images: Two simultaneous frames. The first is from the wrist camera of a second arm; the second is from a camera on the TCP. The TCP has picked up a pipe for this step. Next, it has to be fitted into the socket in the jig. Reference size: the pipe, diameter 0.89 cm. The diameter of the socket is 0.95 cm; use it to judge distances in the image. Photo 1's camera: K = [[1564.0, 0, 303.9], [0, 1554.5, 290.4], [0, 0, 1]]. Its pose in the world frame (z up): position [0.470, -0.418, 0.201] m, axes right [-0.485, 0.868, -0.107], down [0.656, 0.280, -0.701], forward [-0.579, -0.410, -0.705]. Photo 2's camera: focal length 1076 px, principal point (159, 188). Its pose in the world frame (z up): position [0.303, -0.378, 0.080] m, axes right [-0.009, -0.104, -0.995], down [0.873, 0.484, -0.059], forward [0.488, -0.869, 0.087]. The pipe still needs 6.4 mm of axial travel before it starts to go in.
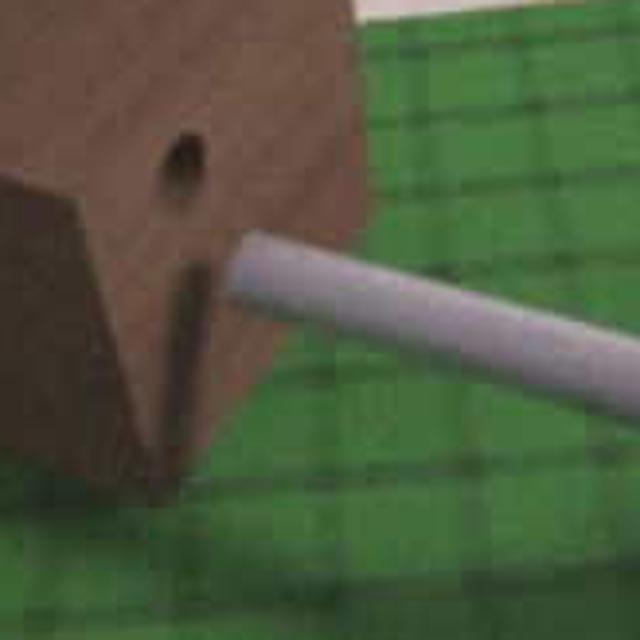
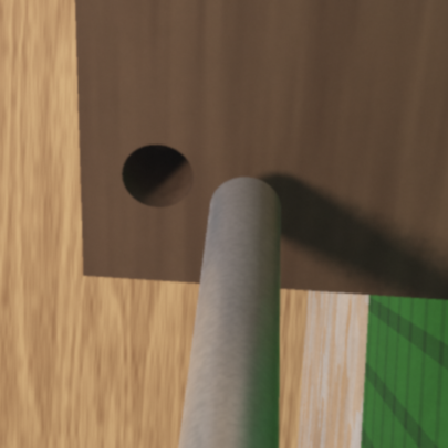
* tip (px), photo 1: (245, 270)
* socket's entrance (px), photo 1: (182, 174)
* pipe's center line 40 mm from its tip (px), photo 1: (590, 370)
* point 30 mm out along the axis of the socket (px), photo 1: (434, 249)
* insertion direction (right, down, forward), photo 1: [-0.87, -0.28, 0.41]
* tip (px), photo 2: (245, 208)
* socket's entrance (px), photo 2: (157, 176)
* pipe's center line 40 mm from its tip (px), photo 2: (231, 411)
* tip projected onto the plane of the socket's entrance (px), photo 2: (247, 184)
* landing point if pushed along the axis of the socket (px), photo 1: (197, 255)

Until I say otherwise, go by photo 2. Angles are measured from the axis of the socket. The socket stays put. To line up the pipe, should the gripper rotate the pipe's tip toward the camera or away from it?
Rotate the tip 2° toward the camera.

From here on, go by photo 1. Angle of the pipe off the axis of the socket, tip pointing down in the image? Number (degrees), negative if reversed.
+1
